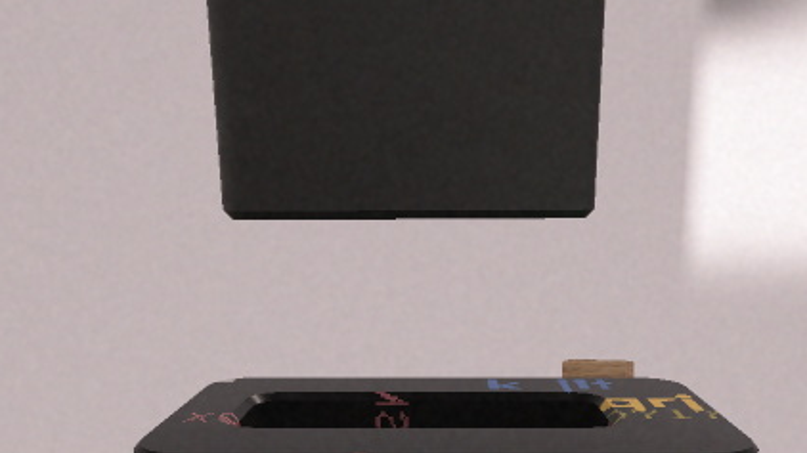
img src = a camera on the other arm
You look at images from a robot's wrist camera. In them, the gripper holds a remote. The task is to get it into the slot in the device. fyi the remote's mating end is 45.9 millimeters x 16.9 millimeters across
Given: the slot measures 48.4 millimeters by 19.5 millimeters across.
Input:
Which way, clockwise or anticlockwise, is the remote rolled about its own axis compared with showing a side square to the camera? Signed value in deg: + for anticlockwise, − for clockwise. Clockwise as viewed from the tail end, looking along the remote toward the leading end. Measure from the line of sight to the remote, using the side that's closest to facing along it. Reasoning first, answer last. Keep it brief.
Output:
Across its leading end, its midline runs from [232, 218] to [568, 216]
Square to the camera, that would run from [235, 217] to [577, 217]
So it's rolled about 11° anticlockwise
Answer: +11
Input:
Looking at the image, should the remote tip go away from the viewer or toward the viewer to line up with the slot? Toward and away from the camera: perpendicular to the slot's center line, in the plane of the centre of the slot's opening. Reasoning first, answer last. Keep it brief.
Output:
Leading end at [407, 217], slot at [424, 408]
Gap along the axis ≈ 24.2 mm
Pushed straight in, it lands at [409, 403]
Its miss has a component of 5.2 px away from the viewer
Scale that way ≈ 1.62 px/mm
Offset = 5.2 / 1.62 = 3.2 mm
Answer: Toward
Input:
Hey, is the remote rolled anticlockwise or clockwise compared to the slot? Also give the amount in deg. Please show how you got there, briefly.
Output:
Across its leading end, its midline runs from [232, 218] to [568, 216]
Matched to the slot, that would run from [236, 217] to [578, 217]
So it's rolled about 14° anticlockwise
Answer: Anticlockwise, 14°
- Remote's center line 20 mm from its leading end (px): [405, 43]
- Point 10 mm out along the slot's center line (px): [423, 332]
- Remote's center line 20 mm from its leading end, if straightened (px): [405, 43]
